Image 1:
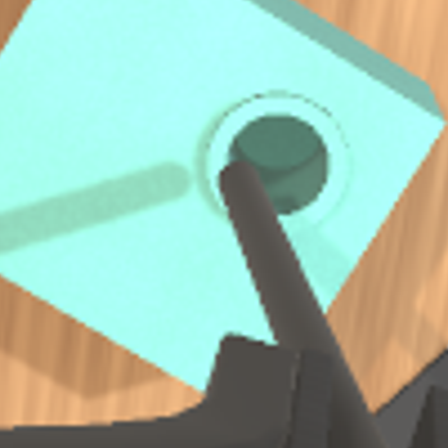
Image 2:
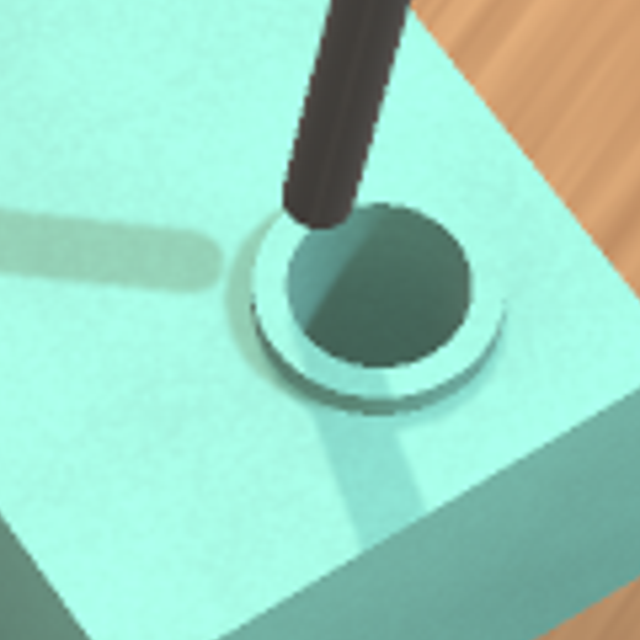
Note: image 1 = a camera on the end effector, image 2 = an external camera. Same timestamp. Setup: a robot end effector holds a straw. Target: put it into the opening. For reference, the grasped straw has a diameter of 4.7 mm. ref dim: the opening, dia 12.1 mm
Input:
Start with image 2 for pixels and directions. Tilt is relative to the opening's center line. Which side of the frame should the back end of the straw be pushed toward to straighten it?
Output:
Left
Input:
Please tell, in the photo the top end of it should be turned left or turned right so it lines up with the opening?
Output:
left
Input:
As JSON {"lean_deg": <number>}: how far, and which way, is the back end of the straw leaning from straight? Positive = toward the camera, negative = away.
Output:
{"lean_deg": 2}
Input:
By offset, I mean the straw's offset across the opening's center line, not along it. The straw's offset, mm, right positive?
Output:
-4.2 mm
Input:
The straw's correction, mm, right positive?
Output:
4.2 mm
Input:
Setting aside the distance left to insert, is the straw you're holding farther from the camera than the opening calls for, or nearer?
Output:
Farther
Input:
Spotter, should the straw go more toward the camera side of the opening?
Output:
Yes
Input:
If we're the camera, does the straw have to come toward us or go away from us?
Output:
toward us
